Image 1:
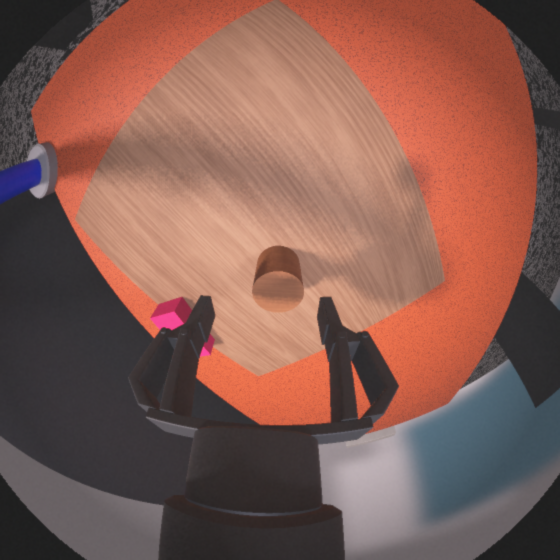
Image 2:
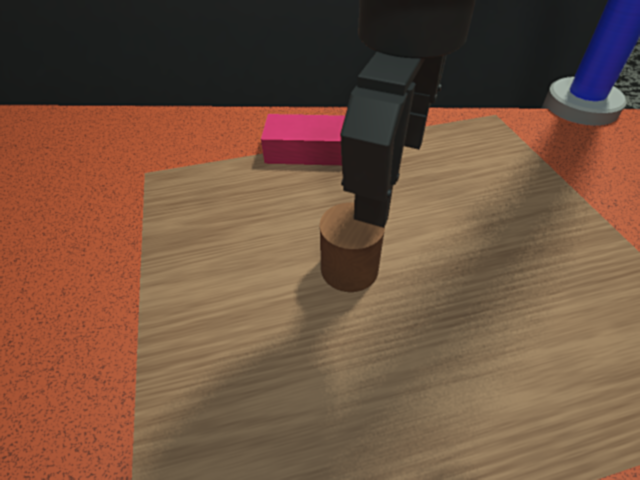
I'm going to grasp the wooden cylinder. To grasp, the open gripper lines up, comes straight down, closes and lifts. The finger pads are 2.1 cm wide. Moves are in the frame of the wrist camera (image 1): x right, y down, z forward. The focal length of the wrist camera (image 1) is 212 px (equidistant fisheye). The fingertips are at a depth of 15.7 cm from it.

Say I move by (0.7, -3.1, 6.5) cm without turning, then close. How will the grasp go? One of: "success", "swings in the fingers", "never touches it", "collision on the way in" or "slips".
success
